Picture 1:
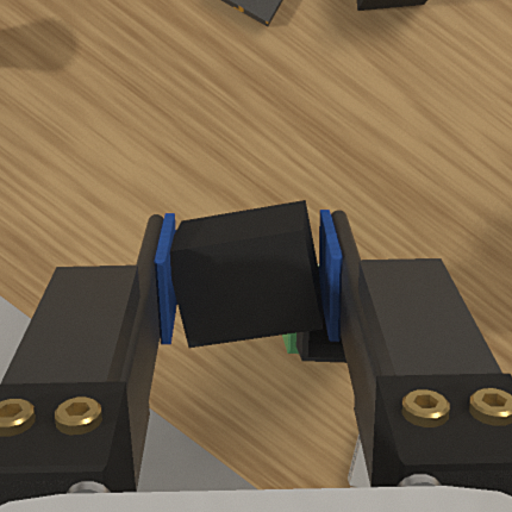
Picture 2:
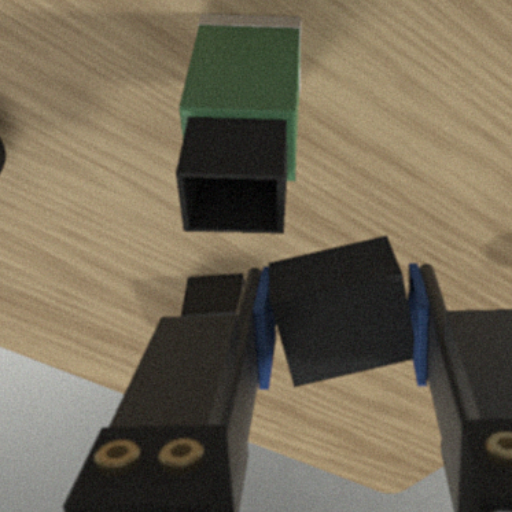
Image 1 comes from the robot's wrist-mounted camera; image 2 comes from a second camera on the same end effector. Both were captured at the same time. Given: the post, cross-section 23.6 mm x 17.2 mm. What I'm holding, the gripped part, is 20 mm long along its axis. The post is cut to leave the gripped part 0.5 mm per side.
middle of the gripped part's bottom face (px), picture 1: [252, 255]
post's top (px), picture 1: [353, 326]
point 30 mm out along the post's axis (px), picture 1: [373, 346]
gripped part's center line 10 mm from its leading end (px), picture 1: [248, 272]
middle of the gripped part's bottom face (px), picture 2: [336, 288]
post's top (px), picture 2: [231, 204]
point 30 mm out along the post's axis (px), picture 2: [218, 301]
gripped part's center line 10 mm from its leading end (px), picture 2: [341, 309]
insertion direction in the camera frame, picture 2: [-0.01, -0.71, 0.70]
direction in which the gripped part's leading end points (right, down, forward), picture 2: [-0.10, -0.45, 0.89]
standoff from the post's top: 10.1 mm
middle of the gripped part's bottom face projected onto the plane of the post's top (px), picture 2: [336, 258]
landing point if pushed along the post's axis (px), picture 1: [252, 253]
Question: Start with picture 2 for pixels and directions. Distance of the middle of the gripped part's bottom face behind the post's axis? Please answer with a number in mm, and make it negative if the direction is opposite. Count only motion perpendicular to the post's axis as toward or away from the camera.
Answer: 15.2
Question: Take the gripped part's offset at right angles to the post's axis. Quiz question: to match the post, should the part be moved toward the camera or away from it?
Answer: Toward it
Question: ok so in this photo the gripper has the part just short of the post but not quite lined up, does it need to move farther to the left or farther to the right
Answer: farther to the left
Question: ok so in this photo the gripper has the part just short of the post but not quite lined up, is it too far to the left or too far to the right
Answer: too far to the right
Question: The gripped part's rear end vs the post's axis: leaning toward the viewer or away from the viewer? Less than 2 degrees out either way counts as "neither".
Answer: toward
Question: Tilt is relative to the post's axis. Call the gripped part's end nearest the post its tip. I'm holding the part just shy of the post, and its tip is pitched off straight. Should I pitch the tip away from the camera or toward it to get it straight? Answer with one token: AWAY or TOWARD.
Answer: TOWARD
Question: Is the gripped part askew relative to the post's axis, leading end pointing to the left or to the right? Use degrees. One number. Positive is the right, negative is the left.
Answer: -4
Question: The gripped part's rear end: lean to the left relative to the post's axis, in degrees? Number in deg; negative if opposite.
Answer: -4
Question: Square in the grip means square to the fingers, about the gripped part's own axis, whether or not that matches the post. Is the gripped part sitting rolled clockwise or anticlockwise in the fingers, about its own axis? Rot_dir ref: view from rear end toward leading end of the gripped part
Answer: anticlockwise
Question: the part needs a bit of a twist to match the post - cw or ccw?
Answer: cw
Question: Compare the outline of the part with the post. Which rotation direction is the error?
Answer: Counterclockwise
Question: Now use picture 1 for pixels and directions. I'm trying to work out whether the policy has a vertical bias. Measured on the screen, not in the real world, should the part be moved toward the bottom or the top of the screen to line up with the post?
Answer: Bottom
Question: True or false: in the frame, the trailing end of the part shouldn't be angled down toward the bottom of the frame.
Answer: True
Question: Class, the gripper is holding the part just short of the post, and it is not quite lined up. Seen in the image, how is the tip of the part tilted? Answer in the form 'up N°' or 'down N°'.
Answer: up 18°
